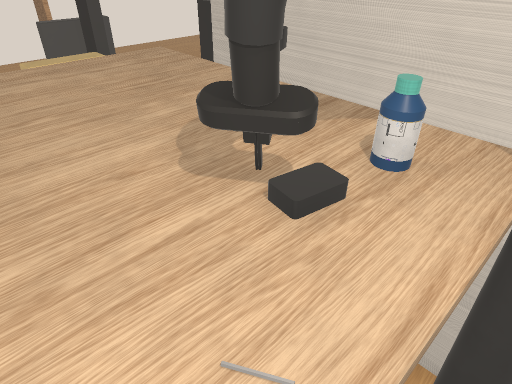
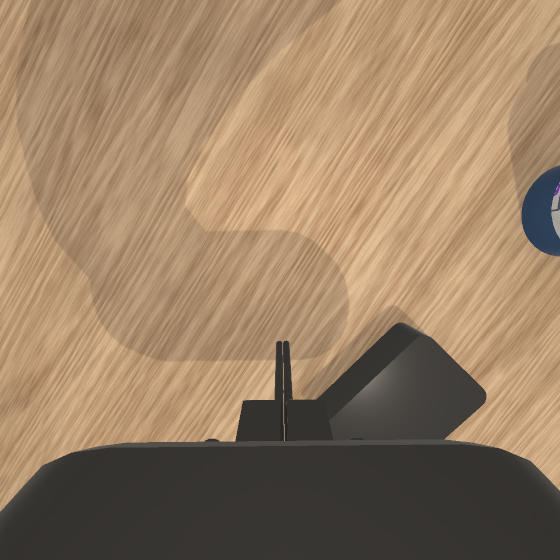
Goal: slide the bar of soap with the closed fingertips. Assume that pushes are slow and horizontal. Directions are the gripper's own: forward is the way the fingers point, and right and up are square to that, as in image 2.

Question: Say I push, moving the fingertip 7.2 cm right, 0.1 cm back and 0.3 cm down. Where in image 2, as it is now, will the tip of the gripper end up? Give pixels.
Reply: [414, 353]

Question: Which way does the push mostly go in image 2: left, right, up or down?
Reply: right

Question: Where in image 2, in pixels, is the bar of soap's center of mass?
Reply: [391, 402]

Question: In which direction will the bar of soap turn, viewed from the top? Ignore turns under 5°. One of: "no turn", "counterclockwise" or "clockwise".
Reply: clockwise

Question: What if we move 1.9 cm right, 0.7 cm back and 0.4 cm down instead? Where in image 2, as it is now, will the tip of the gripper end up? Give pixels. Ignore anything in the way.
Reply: [318, 362]

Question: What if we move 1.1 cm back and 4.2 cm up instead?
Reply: [281, 283]

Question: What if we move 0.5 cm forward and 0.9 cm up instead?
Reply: [282, 331]
